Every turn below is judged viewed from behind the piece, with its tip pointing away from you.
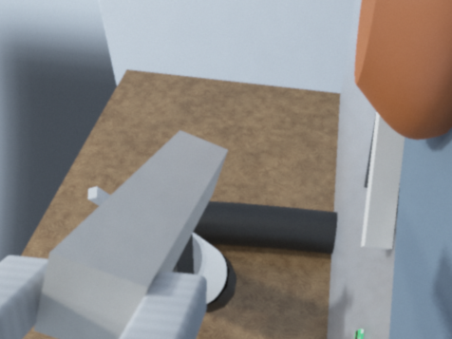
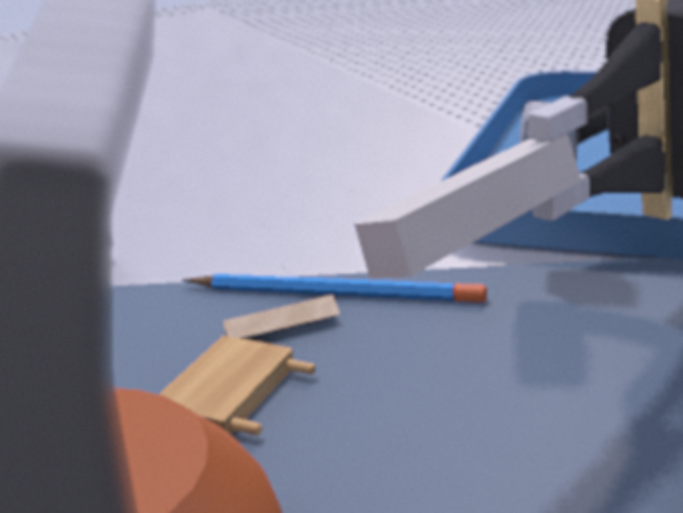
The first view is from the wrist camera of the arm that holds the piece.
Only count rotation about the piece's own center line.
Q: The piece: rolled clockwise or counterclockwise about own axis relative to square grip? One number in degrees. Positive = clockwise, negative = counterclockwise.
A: 17
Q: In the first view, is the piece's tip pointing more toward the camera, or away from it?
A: away
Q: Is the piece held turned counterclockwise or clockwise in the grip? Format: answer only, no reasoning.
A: clockwise
